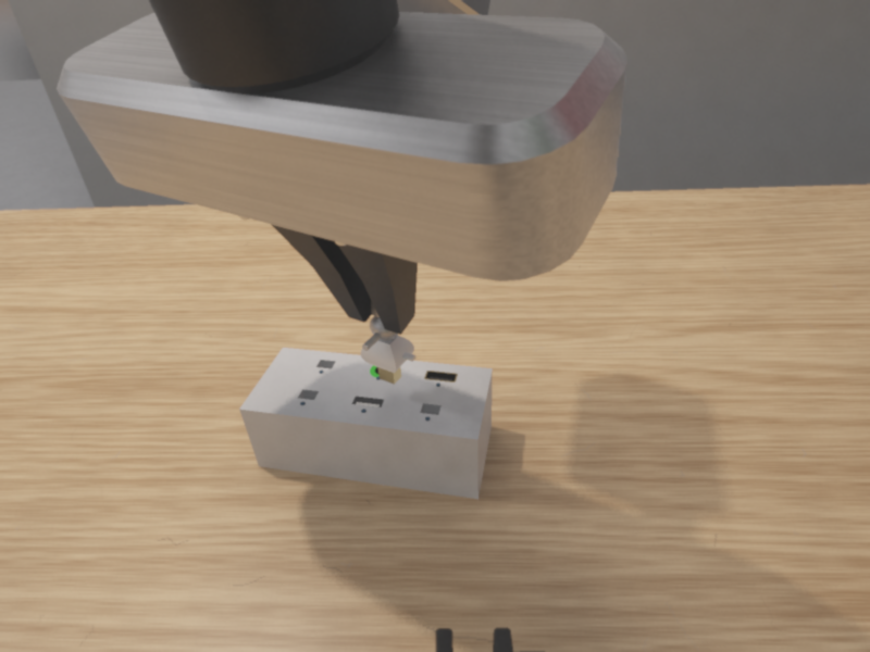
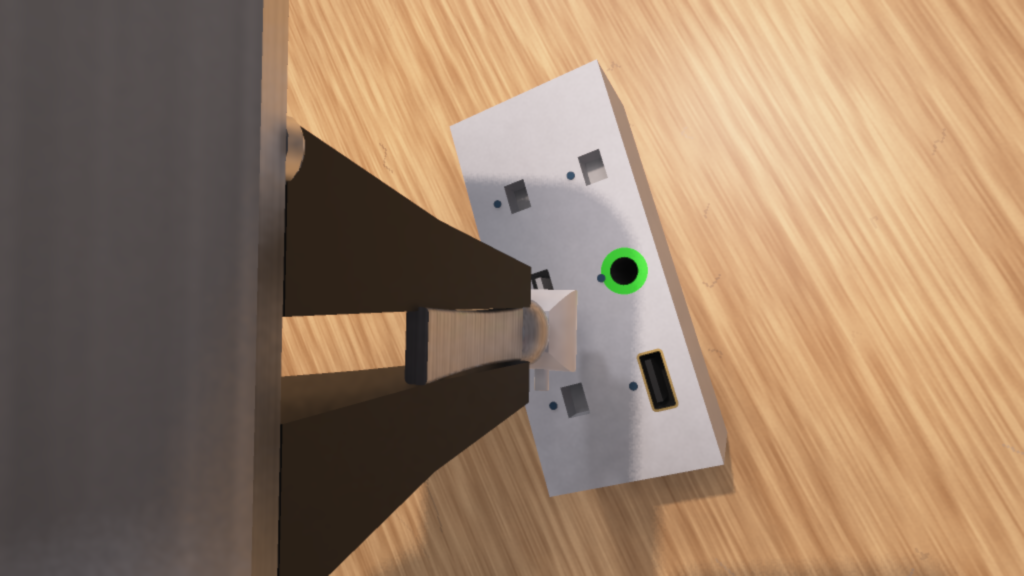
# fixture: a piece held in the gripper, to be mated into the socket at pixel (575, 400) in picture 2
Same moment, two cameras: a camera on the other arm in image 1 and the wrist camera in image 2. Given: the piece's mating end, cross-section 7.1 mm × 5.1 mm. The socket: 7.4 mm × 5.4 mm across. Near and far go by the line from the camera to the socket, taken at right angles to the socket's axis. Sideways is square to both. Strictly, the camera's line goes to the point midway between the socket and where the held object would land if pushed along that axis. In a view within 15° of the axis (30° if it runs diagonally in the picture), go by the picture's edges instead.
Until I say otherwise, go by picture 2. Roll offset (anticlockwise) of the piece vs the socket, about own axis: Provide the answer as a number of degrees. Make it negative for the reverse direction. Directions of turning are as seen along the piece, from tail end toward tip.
-18
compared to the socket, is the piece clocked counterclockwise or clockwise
clockwise
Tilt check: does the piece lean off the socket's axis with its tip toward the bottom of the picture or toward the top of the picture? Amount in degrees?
0°
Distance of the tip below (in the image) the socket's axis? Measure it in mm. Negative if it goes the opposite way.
-17
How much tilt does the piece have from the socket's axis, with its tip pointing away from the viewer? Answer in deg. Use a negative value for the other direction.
0
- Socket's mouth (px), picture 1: (430, 409)
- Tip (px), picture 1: (390, 378)
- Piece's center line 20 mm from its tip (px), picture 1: (386, 337)
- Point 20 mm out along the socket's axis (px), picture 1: (428, 369)
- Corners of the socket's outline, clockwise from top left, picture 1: (423, 403), (441, 405), (438, 415), (419, 412)
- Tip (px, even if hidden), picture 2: (563, 327)
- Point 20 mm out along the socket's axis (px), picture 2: (548, 415)
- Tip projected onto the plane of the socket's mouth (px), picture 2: (574, 325)
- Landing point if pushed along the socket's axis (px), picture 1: (392, 395)
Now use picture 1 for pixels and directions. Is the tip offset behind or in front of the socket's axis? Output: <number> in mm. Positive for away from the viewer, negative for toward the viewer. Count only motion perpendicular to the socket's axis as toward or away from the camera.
10
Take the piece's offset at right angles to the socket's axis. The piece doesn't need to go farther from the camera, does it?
No, it doesn't.
